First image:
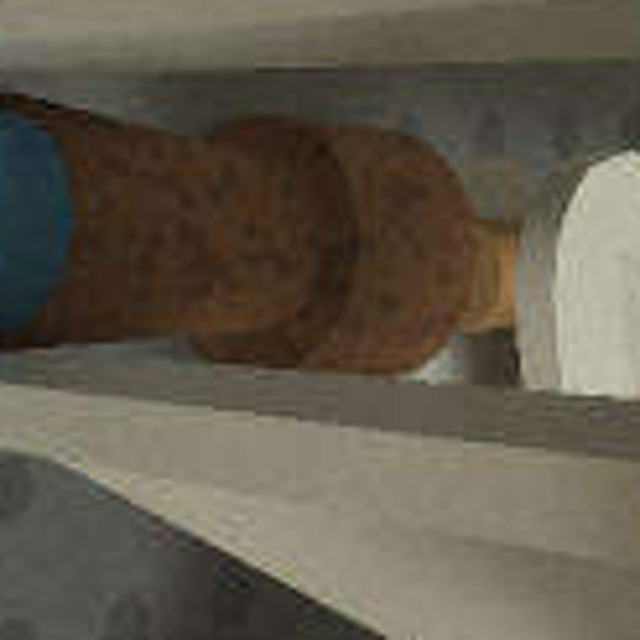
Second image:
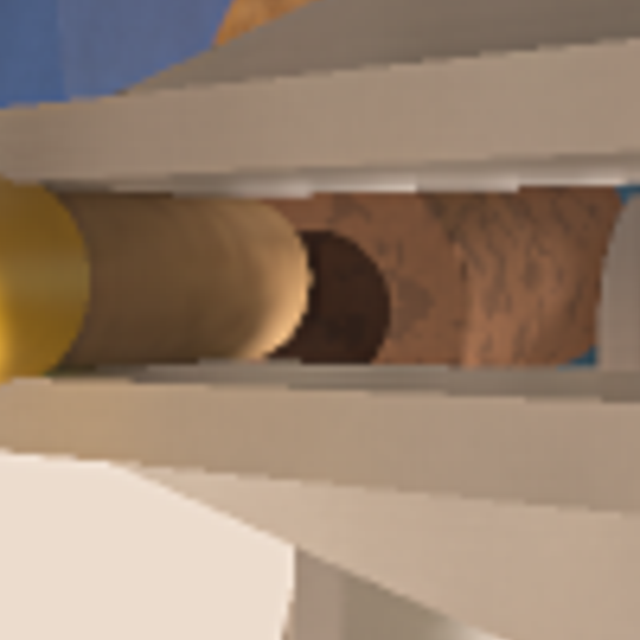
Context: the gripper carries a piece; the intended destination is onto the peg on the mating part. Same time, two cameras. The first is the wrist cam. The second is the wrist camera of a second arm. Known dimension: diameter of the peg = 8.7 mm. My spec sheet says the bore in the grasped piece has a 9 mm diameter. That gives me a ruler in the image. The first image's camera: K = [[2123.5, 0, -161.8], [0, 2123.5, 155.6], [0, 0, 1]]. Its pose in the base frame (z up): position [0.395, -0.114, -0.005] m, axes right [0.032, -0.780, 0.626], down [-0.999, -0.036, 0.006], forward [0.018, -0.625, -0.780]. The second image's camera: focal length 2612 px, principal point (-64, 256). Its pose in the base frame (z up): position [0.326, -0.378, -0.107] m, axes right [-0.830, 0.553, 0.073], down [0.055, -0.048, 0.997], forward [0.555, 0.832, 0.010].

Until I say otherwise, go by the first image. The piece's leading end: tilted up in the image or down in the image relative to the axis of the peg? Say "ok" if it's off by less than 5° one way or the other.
ok
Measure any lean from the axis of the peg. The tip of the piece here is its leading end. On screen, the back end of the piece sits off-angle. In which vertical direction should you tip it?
Down
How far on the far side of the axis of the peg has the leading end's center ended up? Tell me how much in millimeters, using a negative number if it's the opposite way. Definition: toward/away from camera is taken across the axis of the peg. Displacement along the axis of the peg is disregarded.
-1.7
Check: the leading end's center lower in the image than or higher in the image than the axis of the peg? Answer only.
Higher
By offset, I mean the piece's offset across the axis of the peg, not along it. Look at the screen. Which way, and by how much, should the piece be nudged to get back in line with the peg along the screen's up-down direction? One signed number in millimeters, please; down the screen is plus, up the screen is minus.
+1.4 mm
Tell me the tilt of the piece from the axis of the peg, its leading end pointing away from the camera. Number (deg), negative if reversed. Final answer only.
-5.2
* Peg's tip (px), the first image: (452, 274)
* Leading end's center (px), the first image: (374, 255)
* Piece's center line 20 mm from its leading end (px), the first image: (181, 238)
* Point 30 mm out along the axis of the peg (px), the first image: (209, 274)
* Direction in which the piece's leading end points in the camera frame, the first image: [0.80, 0.09, 0.59]
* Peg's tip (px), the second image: (234, 278)
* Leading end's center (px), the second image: (316, 307)
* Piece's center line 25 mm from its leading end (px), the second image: (462, 268)
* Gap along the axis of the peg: 12.9 mm
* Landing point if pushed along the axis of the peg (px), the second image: (211, 310)
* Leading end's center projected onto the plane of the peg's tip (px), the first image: (470, 256)
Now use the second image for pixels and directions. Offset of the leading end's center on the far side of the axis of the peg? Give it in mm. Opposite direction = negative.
1.4
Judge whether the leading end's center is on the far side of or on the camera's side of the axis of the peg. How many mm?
1.4 mm to the far side
